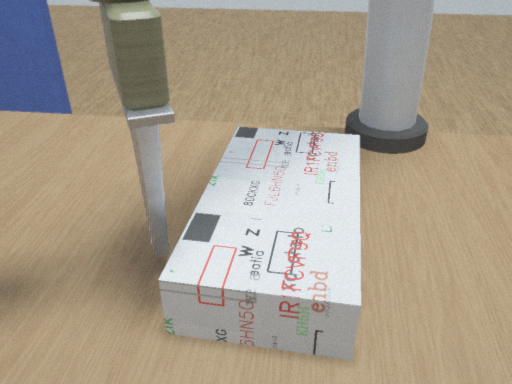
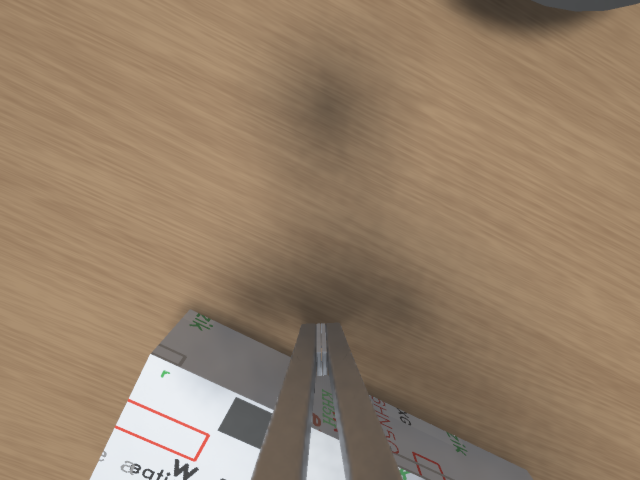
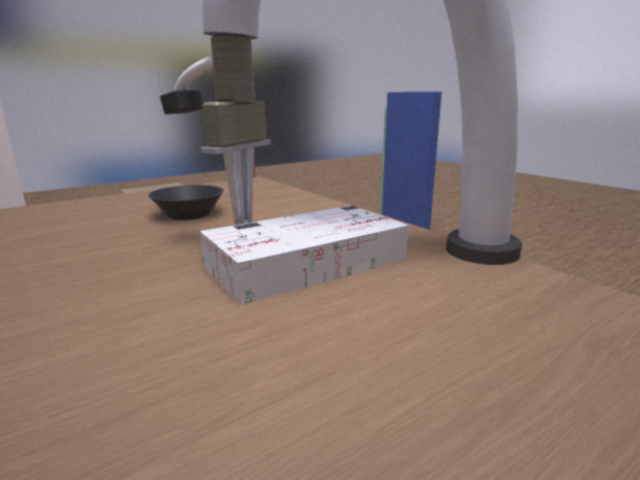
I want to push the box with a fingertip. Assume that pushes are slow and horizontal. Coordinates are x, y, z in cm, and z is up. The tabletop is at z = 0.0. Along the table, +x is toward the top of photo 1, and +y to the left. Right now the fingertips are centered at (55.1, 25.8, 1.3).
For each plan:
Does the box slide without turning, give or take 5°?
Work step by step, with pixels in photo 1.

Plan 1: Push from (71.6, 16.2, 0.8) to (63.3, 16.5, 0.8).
Center of mass: (281, 215)
Path: (281, 151) to (281, 194)
Looking along the push, its line passes 0.1 cm left of the center of mass.
That leaves almost no lever to turn it.
Answer: Yes.
